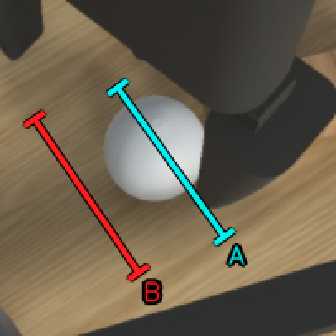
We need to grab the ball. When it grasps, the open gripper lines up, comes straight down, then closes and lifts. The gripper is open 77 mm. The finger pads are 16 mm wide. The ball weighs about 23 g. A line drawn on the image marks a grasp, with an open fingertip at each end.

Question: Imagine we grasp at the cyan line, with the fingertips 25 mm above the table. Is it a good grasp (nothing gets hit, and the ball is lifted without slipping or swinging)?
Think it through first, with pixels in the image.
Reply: Open fingertips: (117, 87) and (224, 236)
Way in: clear.
The fingers overlap it by 16 mm from their tips.
Width at the pads: 39 mm
Once gripped, the pads press on it about 10° from head-on.
Weight: about 23 g
Center of mass: (155, 149), 1 mm horizontally from the middle of where it's gripped
The pads can hold that.
Answer: Yes
